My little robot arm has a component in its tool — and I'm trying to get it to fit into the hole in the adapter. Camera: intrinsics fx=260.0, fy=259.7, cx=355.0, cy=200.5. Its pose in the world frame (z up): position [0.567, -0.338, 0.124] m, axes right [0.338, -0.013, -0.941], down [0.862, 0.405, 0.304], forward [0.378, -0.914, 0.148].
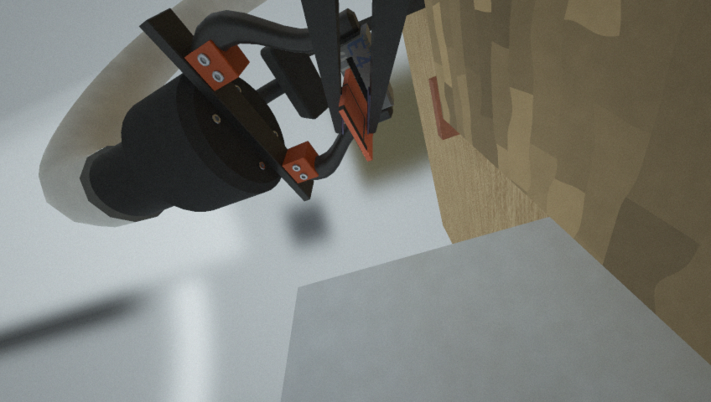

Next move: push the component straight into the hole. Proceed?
Yes. It's lined up and straight, so guide it straight in.
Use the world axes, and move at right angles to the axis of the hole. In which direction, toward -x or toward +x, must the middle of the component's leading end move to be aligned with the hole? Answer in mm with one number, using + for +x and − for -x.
-0.1
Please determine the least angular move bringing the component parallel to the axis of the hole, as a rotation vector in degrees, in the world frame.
[0, 0, 0]
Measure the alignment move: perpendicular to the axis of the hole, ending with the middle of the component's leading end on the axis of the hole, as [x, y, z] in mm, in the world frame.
[-0.1, 0.0, 0.1]
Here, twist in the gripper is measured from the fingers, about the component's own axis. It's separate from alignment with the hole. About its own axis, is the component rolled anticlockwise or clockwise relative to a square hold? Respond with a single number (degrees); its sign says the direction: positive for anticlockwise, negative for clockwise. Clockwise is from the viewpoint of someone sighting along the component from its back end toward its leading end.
26.1
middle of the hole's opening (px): (360, 83)
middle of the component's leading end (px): (360, 94)
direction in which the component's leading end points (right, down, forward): [0.05, -0.76, 0.65]
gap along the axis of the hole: 10.0 mm
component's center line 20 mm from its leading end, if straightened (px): (358, 119)
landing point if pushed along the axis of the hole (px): (361, 83)
